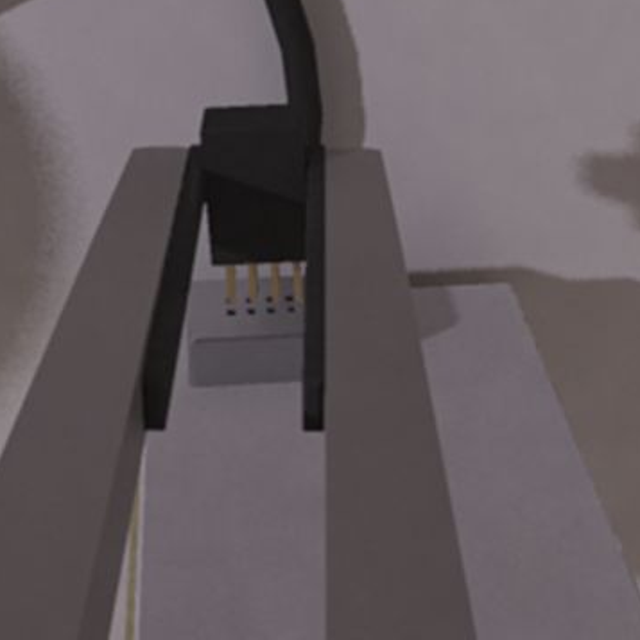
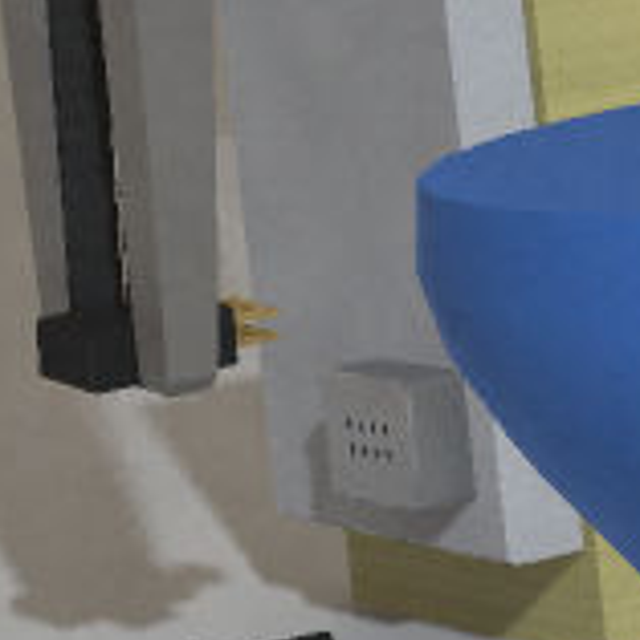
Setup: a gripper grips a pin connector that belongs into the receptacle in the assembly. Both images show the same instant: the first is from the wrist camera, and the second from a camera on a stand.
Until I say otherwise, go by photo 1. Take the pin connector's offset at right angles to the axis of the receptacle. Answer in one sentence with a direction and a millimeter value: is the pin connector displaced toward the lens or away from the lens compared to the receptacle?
It is displaced 15 mm toward the lens.
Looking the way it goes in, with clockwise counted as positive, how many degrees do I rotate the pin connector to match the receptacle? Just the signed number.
-6
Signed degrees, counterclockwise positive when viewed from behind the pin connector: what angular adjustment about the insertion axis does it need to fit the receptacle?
+6
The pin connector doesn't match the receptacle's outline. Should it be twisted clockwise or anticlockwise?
anticlockwise
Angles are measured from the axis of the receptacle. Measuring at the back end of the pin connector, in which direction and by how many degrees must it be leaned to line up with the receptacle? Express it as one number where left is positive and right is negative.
-3°
